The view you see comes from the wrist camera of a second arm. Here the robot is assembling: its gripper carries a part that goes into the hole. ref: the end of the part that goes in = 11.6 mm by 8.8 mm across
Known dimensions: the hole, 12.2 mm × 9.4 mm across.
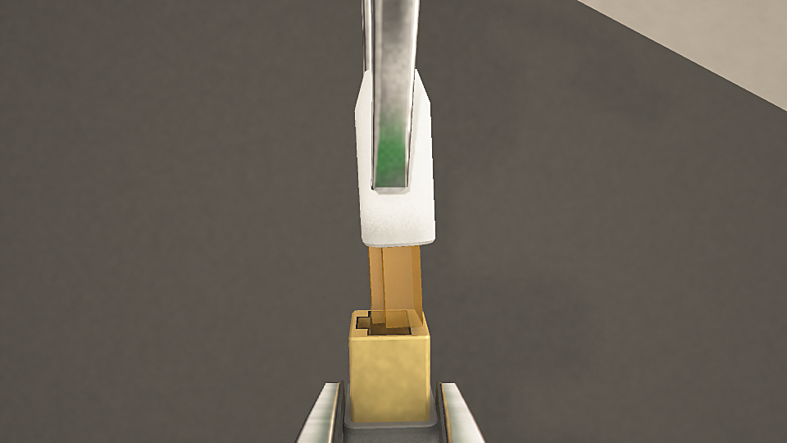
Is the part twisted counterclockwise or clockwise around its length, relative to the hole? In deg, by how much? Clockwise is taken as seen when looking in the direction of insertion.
Counterclockwise, 4°
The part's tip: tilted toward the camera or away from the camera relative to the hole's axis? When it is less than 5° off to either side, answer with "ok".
ok
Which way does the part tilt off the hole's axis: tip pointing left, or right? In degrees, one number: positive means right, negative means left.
2
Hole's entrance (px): (388, 322)
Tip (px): (401, 318)
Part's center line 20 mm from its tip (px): (396, 214)
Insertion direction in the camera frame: [0.01, 0.99, 0.16]
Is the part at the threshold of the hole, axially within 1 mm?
Yes
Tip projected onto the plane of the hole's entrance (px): (401, 321)
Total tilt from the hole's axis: 4°
